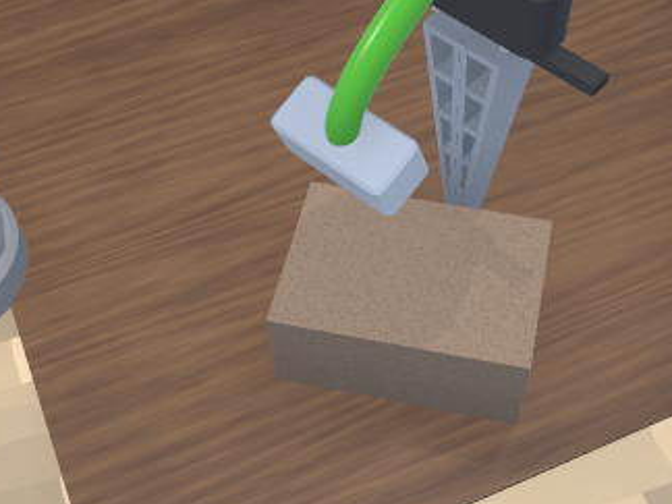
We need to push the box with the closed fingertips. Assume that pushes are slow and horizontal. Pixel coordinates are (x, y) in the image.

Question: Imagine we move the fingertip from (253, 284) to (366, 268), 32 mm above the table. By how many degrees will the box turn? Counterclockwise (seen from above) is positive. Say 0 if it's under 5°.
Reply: -15
